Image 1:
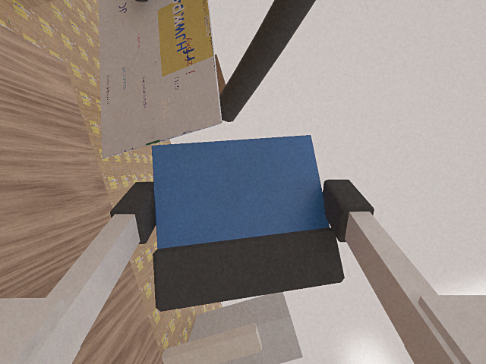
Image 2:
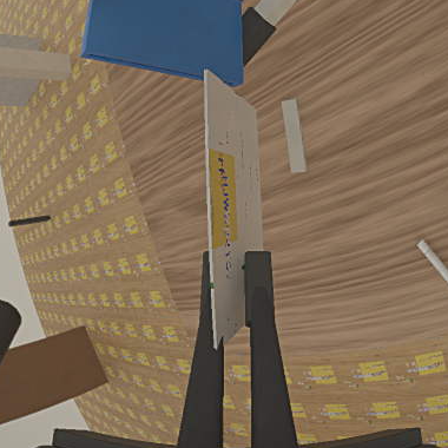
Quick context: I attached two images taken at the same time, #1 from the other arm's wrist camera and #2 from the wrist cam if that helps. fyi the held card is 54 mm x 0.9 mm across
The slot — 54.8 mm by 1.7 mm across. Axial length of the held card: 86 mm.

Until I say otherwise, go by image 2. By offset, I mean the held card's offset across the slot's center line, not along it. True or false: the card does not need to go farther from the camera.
True
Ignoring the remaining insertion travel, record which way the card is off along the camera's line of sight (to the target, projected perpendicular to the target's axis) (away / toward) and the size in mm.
Away, 16.3 mm
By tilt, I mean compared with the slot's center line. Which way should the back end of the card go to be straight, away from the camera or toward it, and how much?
Away from the camera, 2.4 degrees.
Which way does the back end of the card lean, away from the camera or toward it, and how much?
Toward the camera, 2.4 degrees.
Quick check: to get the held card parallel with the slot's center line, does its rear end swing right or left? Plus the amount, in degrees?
Left, 1.1 deg
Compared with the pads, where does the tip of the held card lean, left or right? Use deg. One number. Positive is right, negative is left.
-2.4
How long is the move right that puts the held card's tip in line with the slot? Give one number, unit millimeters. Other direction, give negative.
-23.2
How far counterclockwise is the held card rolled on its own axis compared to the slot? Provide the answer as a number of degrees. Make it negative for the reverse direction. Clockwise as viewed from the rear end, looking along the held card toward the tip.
-32.2
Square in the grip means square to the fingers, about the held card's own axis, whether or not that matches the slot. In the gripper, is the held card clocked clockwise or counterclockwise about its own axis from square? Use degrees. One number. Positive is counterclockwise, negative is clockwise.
19.5
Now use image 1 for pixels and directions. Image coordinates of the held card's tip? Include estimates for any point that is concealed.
(156, 142)
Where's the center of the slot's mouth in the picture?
(234, 143)
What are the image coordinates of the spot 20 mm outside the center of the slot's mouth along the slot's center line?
(227, 95)
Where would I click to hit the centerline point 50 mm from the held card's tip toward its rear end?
(149, 24)
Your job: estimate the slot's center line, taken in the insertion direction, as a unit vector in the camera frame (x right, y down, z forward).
[0.13, 0.96, -0.24]
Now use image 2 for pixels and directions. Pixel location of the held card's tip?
(234, 92)
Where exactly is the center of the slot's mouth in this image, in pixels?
(169, 71)
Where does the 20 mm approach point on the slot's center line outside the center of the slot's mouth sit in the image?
(167, 131)
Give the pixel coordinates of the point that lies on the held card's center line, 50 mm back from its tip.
(240, 228)
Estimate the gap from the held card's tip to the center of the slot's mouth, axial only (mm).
2.6 mm
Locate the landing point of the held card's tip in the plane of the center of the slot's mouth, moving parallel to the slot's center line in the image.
(234, 85)
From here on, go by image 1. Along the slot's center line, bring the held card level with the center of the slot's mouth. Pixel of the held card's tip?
(156, 149)
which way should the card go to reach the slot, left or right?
right
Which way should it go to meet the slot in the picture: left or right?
Right
